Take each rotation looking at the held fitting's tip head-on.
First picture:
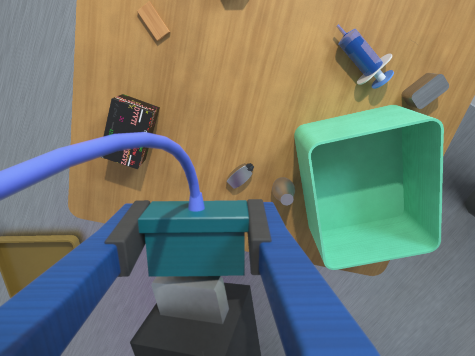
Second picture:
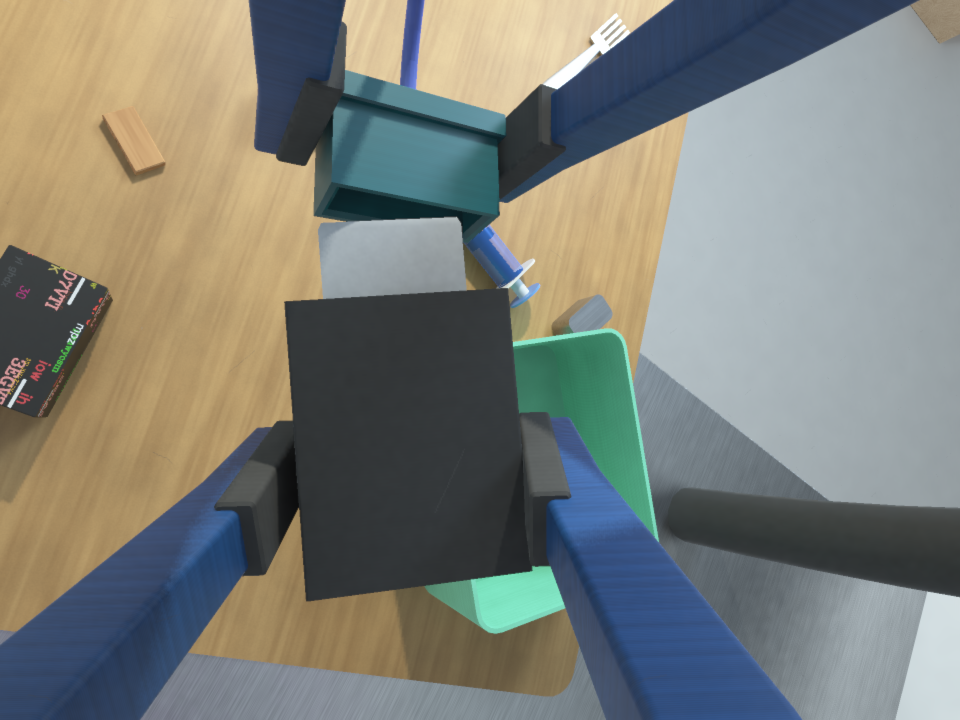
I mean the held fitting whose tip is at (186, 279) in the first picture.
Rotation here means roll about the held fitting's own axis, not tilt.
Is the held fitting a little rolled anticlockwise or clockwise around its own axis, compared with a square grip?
anticlockwise
